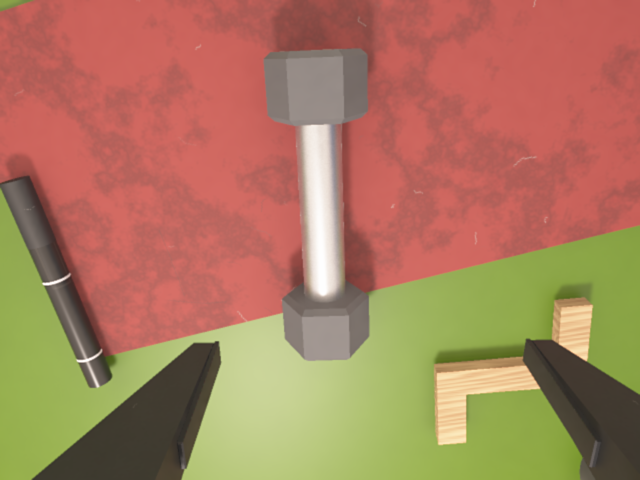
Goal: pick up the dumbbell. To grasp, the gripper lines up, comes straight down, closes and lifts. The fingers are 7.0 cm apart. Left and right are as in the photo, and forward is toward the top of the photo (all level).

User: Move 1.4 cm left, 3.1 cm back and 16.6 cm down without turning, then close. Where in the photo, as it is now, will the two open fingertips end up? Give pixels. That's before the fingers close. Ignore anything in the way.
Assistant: (257, 231) and (382, 230)

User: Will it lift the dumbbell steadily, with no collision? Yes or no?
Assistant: Yes

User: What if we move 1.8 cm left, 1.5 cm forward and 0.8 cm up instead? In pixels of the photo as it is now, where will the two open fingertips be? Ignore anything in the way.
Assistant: (119, 310) and (459, 307)

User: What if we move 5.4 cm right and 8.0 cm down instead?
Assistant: (403, 233) and (588, 231)

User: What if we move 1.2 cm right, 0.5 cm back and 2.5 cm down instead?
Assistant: (279, 316) and (529, 314)
